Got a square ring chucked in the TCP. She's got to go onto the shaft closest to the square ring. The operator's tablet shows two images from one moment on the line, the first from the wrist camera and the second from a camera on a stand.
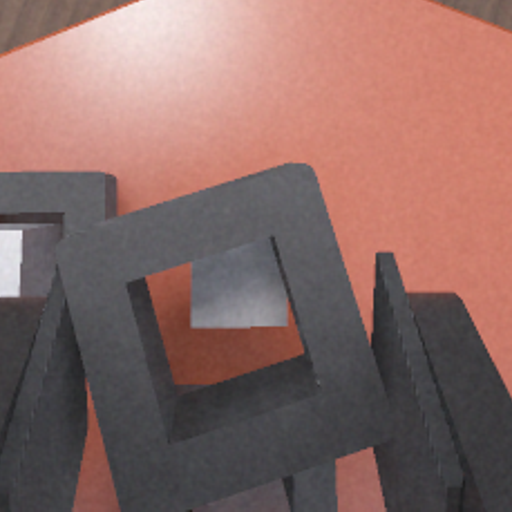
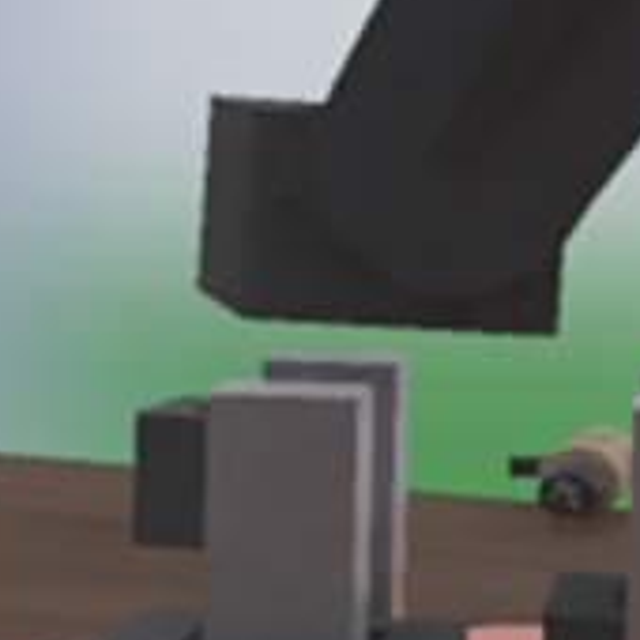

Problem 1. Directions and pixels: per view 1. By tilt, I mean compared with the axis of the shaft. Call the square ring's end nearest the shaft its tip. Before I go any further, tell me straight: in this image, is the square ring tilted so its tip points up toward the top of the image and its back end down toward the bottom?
Yes
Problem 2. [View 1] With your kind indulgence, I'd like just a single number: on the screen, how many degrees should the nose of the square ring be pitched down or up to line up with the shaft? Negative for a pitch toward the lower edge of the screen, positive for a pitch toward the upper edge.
-3°
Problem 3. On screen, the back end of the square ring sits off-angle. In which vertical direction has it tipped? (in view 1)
Down
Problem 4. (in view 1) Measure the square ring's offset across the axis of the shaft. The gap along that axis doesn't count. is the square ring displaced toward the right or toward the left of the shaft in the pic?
toward the left
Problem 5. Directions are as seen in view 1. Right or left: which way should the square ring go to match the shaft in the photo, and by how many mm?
Right, 1.9 mm
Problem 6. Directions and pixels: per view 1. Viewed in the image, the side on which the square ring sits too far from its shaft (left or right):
Left
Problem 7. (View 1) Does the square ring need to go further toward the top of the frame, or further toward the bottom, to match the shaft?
Further toward the top
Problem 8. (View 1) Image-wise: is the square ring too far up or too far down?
Too far down
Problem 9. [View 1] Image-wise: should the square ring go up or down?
Up
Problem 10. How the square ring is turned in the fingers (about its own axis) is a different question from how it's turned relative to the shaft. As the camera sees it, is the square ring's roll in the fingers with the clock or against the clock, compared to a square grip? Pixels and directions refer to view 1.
against the clock
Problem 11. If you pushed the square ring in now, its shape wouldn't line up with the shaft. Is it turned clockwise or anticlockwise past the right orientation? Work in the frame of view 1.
It's turned anticlockwise past it.
